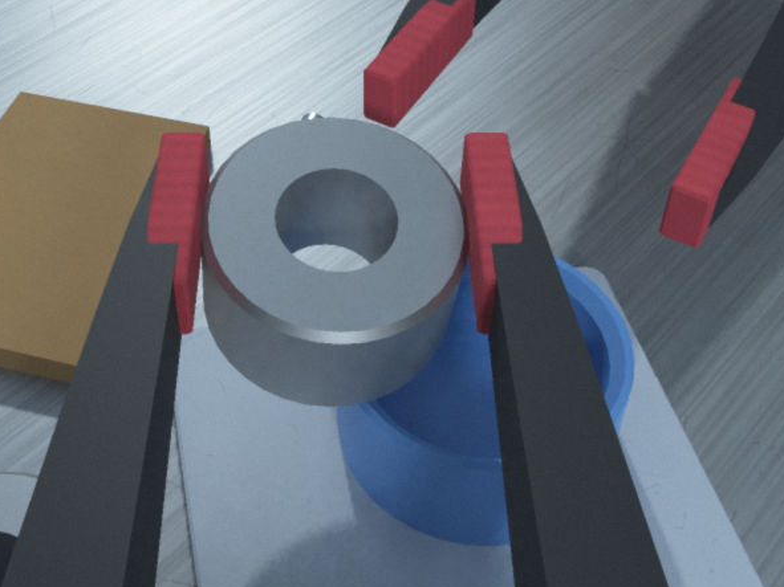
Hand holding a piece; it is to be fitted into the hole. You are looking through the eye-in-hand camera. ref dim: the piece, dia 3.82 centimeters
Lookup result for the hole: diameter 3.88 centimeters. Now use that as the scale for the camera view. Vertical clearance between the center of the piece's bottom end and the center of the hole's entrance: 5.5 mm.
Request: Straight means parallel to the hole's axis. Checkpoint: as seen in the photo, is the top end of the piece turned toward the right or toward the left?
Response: right

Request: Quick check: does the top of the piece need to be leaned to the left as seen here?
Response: Yes.

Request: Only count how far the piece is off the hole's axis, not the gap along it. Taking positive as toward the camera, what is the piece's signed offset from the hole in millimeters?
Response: -3 mm

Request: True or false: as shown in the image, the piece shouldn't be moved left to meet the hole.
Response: True

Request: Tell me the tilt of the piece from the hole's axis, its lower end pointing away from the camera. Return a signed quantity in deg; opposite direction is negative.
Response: 11

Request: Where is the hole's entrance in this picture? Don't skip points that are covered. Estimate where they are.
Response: (484, 343)

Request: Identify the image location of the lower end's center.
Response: (326, 292)

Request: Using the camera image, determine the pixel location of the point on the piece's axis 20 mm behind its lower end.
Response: (336, 220)

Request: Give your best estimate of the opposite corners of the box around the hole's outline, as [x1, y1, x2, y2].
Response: [360, 252, 611, 450]

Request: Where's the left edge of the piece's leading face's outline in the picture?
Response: (204, 277)

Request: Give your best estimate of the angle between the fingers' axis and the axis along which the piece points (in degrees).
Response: 79°

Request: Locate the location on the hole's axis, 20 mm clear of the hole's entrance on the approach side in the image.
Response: (497, 254)

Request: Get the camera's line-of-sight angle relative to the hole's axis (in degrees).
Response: 39°

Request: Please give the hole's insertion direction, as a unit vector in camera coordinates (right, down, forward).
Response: [0.00, 0.74, 0.68]

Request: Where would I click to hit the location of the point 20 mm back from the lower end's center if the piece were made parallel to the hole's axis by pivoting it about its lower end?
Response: (326, 199)

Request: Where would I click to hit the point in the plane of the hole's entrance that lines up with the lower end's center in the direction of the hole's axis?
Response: (327, 315)
